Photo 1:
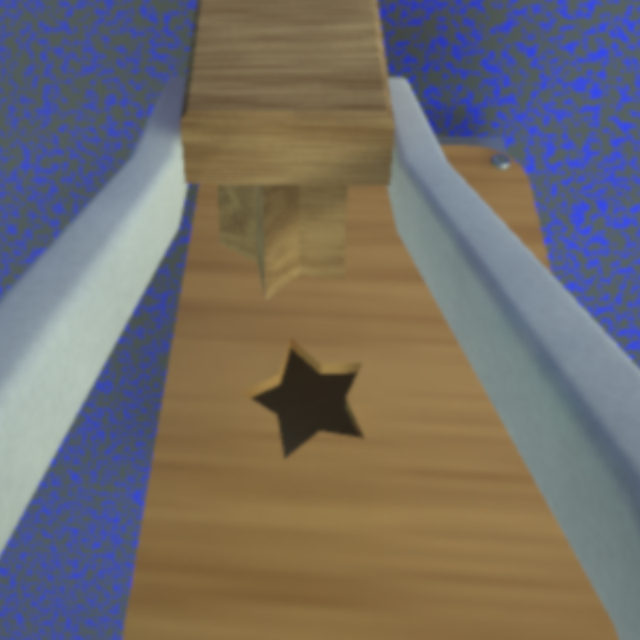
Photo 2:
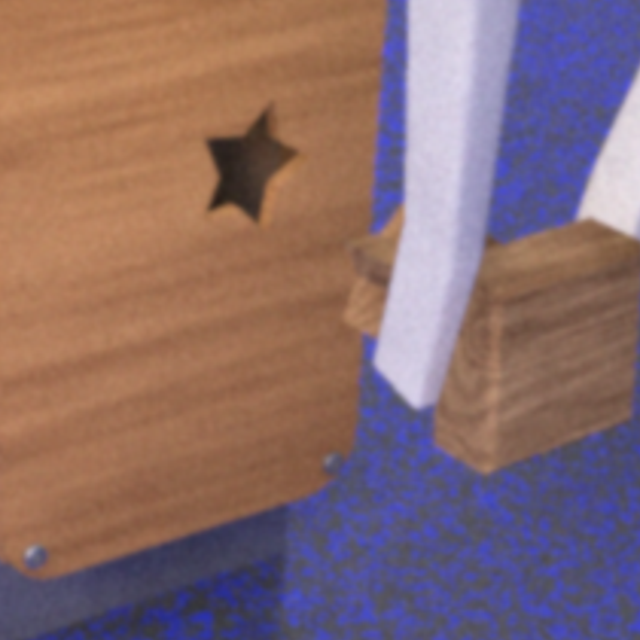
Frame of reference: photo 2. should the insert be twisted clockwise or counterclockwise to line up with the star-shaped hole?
clockwise
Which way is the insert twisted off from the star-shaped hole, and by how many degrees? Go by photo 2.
Counterclockwise, 3°
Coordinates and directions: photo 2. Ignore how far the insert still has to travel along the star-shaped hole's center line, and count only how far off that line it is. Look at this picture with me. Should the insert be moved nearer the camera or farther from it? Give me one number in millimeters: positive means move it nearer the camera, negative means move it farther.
+5.8 mm
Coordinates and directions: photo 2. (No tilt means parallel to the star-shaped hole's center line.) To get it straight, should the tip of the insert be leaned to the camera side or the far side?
Lean it 2° to the camera side.
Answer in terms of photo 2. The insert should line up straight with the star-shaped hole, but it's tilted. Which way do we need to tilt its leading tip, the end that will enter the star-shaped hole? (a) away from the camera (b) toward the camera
b
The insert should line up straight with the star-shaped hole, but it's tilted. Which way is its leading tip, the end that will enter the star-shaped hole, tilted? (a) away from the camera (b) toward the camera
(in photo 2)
a
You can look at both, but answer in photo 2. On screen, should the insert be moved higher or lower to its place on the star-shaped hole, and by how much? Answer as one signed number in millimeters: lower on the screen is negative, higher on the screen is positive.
+2.9 mm
